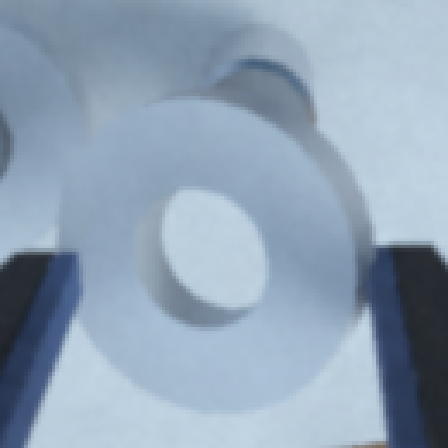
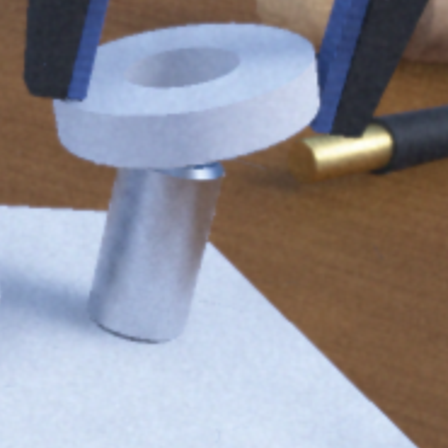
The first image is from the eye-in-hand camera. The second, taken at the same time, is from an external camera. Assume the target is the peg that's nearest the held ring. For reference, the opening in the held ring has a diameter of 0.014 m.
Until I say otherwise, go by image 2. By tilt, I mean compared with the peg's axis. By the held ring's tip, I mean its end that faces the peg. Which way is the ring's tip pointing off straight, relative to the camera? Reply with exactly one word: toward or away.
away

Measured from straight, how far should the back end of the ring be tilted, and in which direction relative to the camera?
5°, away from the camera

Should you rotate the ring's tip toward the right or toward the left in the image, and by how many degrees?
Toward the left, 19°

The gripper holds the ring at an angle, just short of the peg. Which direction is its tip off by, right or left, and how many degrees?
Right, 19 degrees

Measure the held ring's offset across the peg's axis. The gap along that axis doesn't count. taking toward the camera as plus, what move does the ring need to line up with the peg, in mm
-10.7 mm

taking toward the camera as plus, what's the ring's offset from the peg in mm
+10.7 mm
